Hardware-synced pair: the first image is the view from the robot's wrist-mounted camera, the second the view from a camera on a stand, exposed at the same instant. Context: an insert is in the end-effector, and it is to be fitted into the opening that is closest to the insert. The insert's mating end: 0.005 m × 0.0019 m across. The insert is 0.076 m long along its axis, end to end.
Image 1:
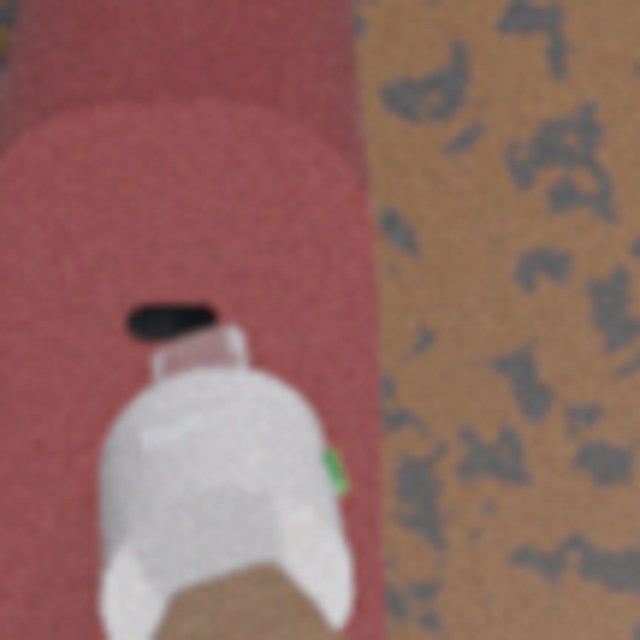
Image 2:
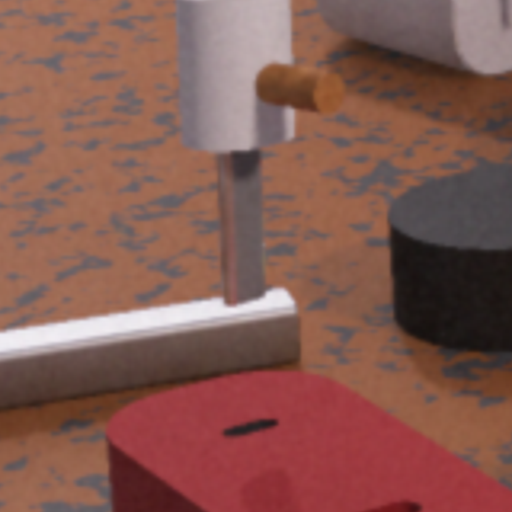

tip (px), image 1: (198, 351)
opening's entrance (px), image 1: (172, 323)
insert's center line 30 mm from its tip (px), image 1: (227, 589)
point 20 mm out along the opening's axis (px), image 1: (162, 481)
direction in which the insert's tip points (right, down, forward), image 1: [-0.05, -0.20, 0.98]
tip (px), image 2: (244, 300)
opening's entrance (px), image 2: (250, 427)
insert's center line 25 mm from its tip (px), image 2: (234, 45)
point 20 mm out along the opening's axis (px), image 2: (236, 230)
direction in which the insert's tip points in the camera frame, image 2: [0.01, 0.99, 0.15]
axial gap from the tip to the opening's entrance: 11.5 mm
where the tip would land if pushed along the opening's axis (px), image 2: (252, 412)
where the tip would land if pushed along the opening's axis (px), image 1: (201, 268)

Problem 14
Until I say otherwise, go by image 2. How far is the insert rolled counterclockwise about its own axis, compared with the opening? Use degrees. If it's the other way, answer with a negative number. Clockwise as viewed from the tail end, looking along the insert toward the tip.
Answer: +17

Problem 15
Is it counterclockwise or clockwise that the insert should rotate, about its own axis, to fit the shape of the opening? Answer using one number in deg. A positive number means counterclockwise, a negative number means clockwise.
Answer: -17

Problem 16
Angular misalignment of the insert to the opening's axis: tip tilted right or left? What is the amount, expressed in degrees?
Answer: left, 2°

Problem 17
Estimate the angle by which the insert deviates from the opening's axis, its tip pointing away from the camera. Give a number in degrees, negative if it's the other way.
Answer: -5

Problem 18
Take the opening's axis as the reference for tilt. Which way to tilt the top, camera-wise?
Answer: Toward the camera.

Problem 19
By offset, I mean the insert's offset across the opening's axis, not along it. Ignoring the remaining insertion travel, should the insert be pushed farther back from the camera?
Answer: No.

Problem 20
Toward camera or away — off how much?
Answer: 3.9 mm away from the camera.

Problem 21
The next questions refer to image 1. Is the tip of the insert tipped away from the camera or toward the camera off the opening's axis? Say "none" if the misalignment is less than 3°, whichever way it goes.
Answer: away

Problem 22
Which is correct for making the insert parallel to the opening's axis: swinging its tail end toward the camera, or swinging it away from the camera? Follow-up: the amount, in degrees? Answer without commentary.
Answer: away, 4°

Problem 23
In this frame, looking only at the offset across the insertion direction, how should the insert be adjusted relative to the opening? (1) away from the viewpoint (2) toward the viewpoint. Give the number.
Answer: 1

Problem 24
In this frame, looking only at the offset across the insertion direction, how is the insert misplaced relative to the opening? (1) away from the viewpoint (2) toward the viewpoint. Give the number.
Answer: 2
